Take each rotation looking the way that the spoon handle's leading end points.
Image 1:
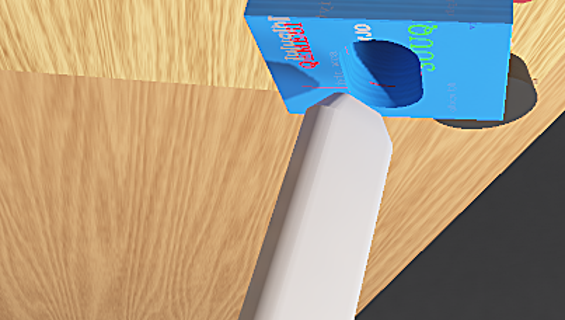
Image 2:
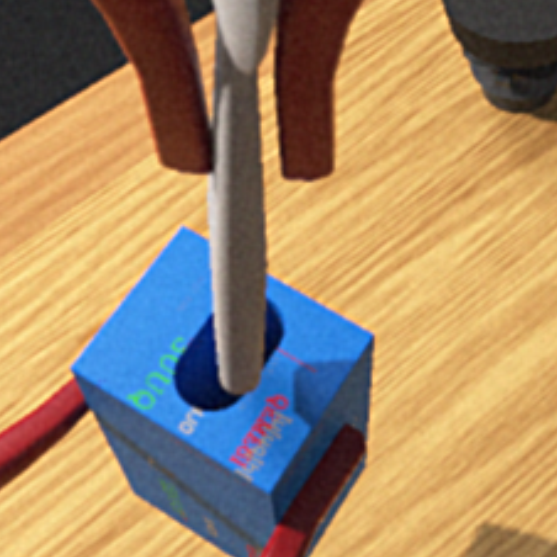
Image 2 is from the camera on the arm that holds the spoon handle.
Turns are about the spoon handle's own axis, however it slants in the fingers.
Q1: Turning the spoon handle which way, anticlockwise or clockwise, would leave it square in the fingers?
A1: Clockwise
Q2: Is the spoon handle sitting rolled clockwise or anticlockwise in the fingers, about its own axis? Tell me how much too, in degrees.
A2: 12° anticlockwise
